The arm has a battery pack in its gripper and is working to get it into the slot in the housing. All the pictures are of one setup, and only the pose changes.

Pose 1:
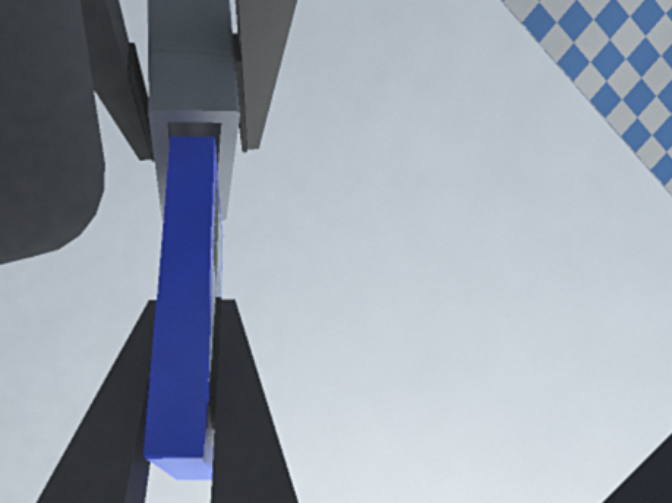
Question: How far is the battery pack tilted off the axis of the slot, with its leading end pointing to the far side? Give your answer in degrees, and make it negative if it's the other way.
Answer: 6
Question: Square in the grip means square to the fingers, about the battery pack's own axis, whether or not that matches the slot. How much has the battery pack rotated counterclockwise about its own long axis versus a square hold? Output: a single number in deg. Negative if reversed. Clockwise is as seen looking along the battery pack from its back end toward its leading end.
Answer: 0
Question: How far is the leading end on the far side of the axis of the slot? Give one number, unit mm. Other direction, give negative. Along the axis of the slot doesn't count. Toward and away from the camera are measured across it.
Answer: 2.0
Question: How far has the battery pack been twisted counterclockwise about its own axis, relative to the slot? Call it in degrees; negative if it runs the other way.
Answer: 5
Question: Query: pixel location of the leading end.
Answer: x=200, y=191
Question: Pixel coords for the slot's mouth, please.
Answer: x=194, y=176
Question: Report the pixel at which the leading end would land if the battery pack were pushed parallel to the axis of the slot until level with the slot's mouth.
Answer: x=199, y=179
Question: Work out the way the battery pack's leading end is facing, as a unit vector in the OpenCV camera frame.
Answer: [-0.01, -0.90, 0.43]

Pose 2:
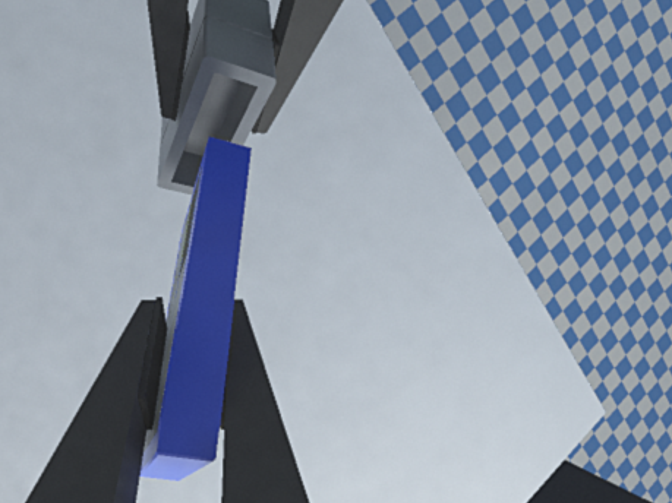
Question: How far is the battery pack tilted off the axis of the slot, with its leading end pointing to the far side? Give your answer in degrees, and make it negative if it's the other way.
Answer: -3
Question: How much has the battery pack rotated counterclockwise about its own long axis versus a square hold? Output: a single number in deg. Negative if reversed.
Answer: -15
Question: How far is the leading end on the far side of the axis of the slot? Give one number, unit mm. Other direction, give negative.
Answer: -2.7
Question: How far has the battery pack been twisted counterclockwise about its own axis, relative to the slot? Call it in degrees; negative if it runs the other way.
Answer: 7
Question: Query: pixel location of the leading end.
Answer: x=212, y=193
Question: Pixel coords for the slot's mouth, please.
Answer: x=210, y=139
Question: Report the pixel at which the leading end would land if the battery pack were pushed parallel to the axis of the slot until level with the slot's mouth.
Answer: x=212, y=133
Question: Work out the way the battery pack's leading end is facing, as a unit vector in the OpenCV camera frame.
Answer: [0.08, -0.89, 0.45]

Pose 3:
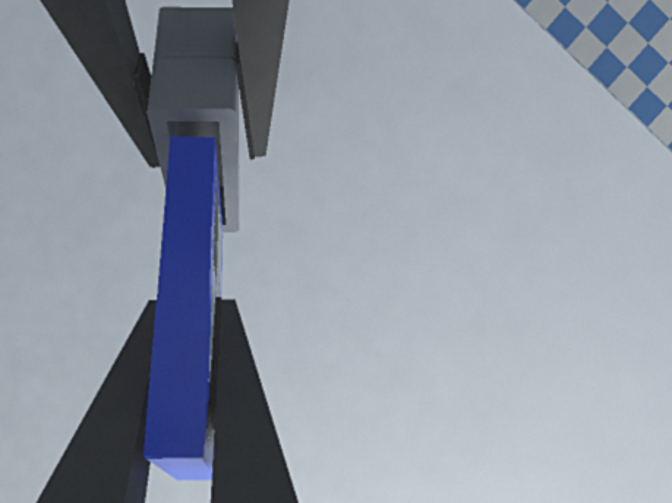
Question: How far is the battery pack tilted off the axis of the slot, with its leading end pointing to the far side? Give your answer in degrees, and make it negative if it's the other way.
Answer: 0
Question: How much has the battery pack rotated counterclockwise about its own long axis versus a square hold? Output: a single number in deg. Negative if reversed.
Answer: 0
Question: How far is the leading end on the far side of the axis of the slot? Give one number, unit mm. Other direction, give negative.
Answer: 0.0
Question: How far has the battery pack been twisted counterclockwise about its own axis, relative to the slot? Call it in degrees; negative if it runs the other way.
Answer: 0
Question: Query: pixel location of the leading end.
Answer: x=200, y=191
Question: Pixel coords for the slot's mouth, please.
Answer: x=200, y=181
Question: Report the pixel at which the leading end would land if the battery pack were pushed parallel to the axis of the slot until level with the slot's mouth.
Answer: x=200, y=181
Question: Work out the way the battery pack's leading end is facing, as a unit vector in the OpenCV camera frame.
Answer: [-0.01, -0.90, 0.43]

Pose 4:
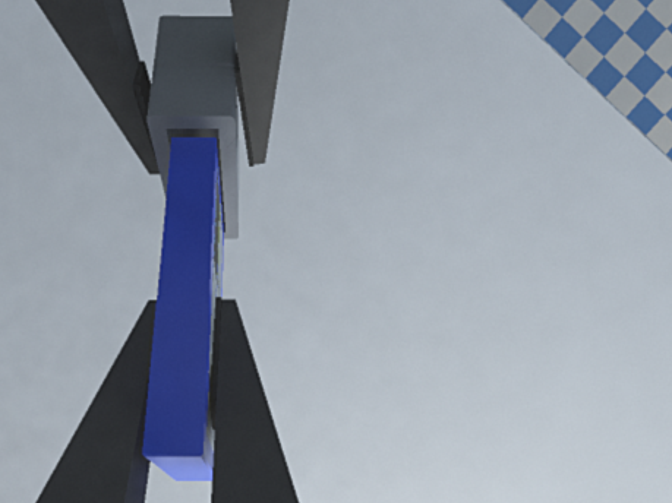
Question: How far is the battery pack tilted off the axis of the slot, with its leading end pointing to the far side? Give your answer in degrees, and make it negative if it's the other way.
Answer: 0
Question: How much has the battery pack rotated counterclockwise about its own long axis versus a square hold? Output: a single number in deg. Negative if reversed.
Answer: 0
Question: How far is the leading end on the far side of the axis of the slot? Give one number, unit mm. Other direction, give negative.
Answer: -0.7
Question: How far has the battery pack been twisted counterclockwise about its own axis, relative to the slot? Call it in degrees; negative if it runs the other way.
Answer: 0
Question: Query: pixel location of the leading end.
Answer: x=201, y=192
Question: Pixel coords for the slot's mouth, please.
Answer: x=200, y=188
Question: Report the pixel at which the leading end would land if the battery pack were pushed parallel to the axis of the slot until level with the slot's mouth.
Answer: x=201, y=186
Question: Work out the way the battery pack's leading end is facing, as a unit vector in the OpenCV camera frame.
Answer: [-0.01, -0.90, 0.45]

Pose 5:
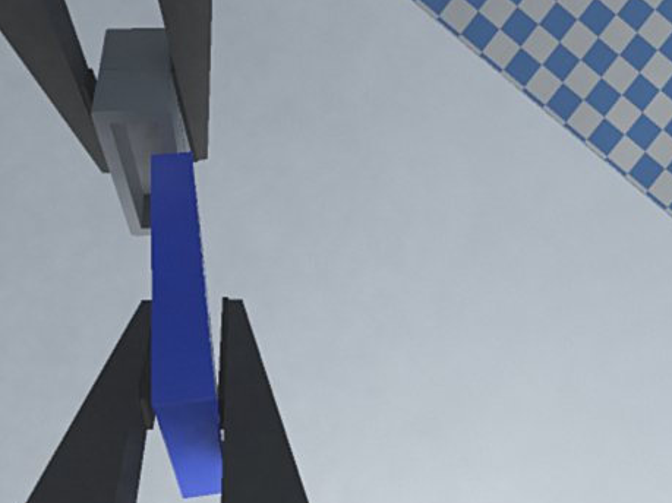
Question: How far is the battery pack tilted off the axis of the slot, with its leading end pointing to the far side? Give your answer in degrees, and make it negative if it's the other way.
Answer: 12
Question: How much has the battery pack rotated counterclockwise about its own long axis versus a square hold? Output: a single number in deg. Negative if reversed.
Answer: 1
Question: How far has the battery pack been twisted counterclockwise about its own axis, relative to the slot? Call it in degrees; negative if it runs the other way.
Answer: 0
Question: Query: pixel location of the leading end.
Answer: x=181, y=216
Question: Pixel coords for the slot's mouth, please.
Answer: x=148, y=182
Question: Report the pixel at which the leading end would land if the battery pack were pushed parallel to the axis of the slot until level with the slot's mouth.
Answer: x=182, y=182
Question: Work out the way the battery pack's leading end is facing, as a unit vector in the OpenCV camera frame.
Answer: [-0.14, -0.74, 0.66]

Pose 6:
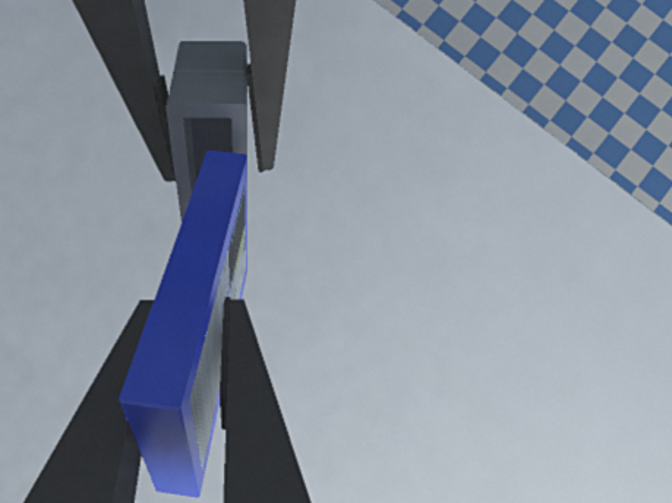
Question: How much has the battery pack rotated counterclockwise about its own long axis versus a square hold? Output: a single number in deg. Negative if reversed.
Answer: 0
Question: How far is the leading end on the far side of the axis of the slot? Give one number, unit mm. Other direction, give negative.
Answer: 4.4
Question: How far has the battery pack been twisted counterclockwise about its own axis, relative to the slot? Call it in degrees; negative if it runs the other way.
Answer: 0
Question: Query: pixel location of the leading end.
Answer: x=230, y=215
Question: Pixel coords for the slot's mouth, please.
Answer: x=212, y=188
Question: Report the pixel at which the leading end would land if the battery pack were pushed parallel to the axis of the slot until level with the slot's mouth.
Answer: x=230, y=200
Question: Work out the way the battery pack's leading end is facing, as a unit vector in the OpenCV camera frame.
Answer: [0.14, -0.75, 0.65]

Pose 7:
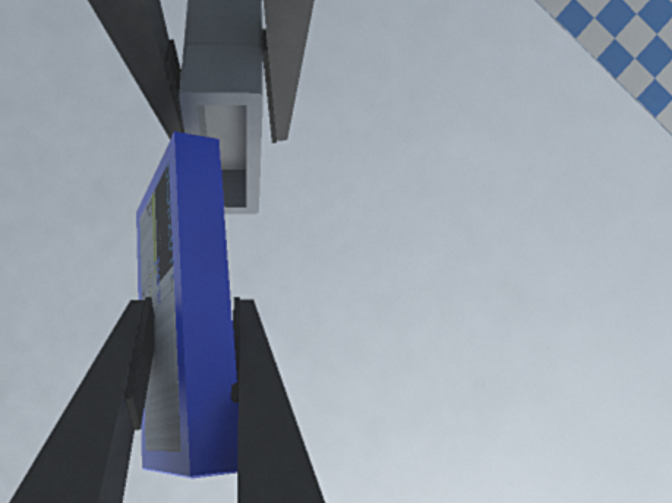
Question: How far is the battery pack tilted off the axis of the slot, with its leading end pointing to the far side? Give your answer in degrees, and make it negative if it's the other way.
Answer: -8
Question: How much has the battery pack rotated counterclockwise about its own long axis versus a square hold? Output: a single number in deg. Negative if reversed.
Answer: -23
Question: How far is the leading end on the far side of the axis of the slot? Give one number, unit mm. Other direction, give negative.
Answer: -8.2
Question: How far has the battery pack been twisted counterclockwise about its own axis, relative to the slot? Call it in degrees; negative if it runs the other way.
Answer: -22
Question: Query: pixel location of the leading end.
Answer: x=172, y=178
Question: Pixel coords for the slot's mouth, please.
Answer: x=225, y=163
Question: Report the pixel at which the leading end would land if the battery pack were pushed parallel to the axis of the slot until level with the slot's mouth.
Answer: x=175, y=140
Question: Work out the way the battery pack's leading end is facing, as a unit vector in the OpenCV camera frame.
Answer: [-0.08, -0.96, 0.27]

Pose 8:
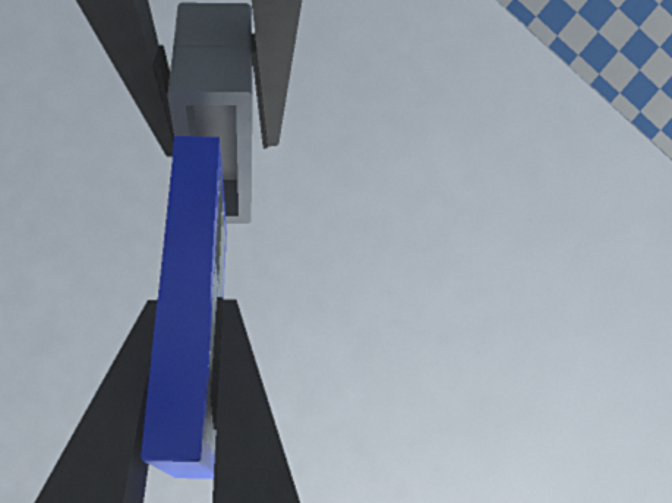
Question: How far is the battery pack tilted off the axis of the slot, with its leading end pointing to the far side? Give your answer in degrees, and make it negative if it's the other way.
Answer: -4
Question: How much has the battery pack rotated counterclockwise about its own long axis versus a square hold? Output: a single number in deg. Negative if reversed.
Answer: 0
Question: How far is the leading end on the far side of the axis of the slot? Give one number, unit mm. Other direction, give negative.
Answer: -2.0
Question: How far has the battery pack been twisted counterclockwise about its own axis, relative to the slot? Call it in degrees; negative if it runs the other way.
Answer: 0
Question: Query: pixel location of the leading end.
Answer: x=204, y=189
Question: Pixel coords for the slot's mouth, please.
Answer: x=215, y=168
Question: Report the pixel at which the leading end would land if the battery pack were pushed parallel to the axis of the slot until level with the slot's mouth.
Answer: x=205, y=163
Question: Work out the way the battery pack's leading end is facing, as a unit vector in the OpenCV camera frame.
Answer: [0.01, -0.91, 0.42]
